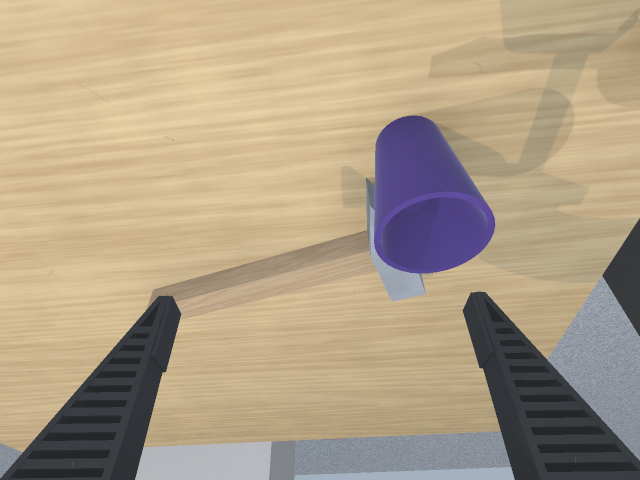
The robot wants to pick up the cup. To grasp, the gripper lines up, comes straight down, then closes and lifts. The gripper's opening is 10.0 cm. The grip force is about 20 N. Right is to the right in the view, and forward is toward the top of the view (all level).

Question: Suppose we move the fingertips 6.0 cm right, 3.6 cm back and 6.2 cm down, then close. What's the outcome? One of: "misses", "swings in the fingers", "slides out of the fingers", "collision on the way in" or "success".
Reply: misses

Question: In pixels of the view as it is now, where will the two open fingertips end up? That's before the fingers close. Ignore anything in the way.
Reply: (339, 242) and (533, 240)
